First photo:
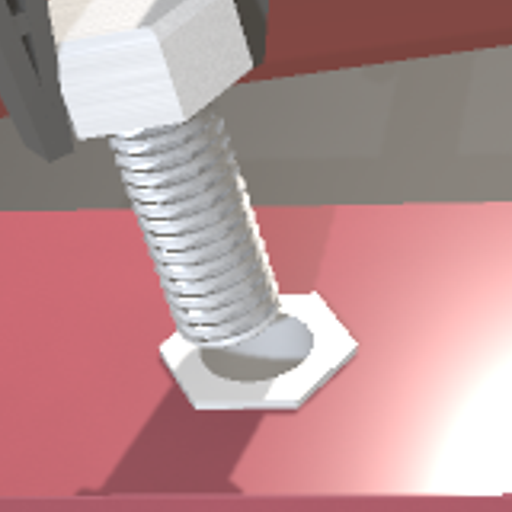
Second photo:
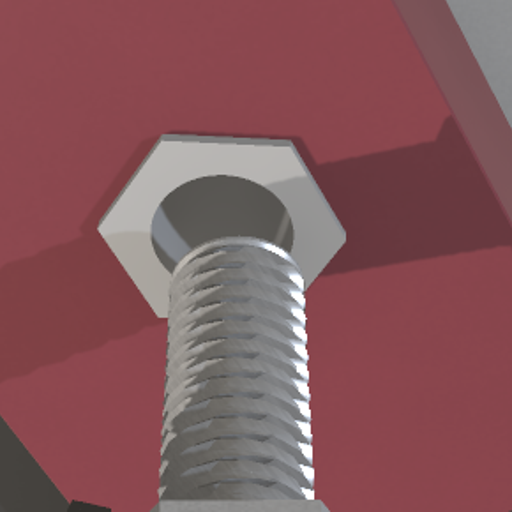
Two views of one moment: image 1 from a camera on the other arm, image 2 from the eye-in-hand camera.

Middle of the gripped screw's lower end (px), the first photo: (230, 318)
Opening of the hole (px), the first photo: (257, 345)
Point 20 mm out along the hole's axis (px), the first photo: (239, 233)
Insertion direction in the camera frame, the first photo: [0.07, 0.78, 0.63]
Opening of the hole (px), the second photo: (222, 234)
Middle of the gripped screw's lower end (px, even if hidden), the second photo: (237, 281)
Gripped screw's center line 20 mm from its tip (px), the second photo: (236, 421)
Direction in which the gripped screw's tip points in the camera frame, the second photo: [-0.06, -0.58, 0.81]
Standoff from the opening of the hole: 6 mm
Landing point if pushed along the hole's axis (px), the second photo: (239, 251)
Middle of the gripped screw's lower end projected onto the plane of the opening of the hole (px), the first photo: (235, 348)
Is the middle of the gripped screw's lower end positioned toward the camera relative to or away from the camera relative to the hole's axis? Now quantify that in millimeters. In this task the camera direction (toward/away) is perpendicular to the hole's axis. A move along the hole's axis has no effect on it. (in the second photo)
Away, 2 mm
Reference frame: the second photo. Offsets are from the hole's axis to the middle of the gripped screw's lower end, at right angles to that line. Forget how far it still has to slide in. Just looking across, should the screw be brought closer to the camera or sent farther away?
closer
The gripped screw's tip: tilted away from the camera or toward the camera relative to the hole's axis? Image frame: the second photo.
Toward
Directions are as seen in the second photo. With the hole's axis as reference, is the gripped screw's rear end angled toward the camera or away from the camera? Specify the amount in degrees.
Away, 9°
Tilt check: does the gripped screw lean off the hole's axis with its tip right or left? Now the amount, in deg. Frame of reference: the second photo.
Left, 3°
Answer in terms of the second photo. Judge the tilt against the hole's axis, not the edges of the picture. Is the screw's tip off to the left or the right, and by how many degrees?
The left, 3°
